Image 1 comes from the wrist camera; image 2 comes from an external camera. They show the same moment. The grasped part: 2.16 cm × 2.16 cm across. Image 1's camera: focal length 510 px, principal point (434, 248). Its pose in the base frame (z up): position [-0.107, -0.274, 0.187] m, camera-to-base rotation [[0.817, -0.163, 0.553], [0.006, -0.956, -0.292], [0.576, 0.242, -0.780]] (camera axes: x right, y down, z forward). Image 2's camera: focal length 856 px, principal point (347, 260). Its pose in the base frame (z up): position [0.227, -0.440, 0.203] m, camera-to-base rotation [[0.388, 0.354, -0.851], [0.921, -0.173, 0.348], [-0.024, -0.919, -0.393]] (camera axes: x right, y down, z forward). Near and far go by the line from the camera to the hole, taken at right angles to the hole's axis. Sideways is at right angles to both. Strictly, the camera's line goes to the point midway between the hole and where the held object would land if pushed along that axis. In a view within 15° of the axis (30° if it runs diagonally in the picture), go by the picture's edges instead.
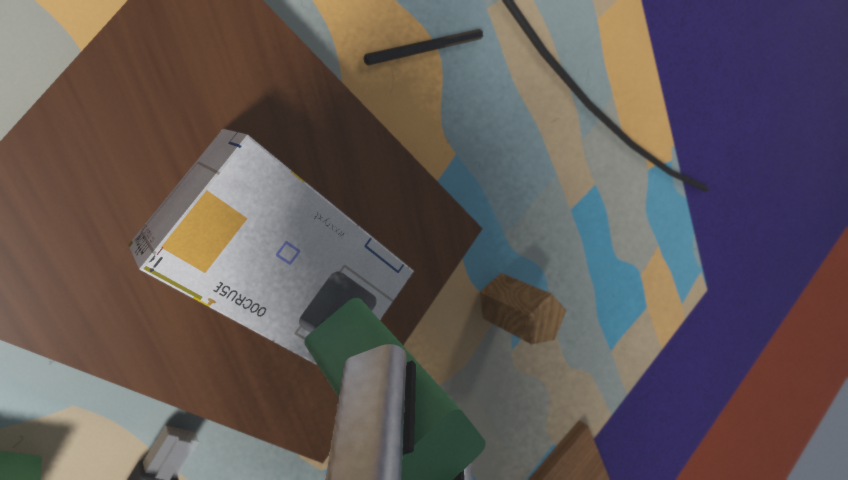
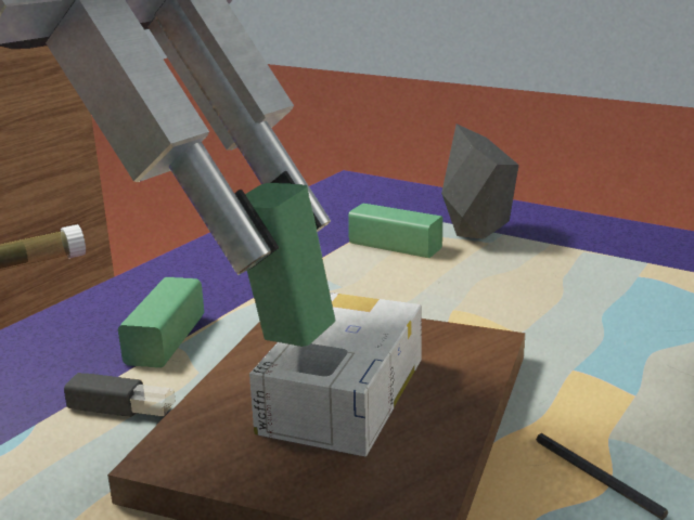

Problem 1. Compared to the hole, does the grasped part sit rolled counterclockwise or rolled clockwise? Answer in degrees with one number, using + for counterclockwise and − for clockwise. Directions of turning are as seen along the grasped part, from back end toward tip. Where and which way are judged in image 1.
-13

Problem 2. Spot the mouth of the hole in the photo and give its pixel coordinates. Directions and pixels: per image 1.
(339, 311)

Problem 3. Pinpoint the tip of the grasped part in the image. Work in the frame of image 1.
(346, 337)

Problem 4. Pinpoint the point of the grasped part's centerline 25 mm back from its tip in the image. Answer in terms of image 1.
(383, 384)

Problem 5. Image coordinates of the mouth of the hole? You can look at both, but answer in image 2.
(313, 358)

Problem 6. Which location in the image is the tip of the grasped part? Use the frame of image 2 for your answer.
(300, 328)

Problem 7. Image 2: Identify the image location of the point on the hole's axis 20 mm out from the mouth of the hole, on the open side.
(311, 311)

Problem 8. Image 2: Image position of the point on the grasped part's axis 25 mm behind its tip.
(286, 269)

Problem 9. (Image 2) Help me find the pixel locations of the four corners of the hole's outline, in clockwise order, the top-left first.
(298, 341), (350, 349), (329, 377), (275, 368)

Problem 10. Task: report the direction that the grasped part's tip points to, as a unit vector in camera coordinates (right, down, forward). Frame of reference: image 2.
[0.18, 0.90, 0.40]

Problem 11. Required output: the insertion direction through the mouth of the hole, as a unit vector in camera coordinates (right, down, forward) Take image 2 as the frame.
[0.02, 0.92, 0.39]

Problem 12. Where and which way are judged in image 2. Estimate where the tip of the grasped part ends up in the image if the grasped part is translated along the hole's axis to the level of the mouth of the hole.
(301, 356)

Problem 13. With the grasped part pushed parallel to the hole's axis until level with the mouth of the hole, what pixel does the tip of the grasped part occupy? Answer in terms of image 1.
(330, 323)

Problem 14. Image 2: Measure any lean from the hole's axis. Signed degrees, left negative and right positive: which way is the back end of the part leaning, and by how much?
-9°

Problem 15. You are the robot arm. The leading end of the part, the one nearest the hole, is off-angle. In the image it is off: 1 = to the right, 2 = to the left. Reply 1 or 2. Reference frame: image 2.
1
